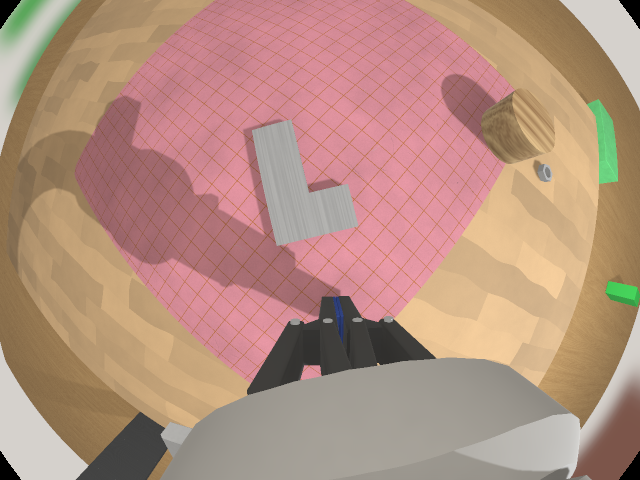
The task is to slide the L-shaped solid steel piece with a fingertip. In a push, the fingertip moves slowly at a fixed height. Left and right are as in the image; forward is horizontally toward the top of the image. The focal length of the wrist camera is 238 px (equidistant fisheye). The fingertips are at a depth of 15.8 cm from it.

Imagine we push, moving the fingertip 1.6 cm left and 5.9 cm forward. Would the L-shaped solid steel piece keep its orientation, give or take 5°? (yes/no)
yes

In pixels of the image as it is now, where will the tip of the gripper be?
(312, 222)

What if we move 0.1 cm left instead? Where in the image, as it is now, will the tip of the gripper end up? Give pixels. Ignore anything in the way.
(334, 309)

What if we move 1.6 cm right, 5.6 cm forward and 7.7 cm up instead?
(398, 225)

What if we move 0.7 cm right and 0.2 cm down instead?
(344, 308)
